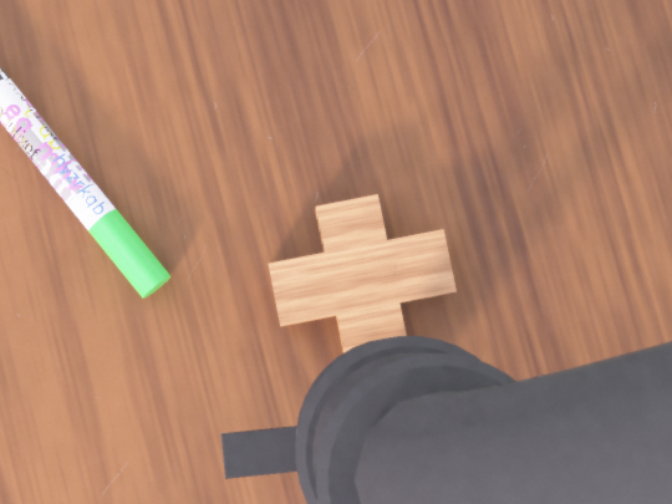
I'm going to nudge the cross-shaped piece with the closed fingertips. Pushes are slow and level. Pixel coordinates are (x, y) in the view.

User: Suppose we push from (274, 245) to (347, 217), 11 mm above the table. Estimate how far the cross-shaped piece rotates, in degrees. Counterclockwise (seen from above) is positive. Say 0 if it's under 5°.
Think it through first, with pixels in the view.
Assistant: In the view, it goes mostly right.
The center of mass is at (361, 278).
The push's line passes above the center of mass.
Pushing right, above the center of mass, turns it clockwise.
Answer: -25
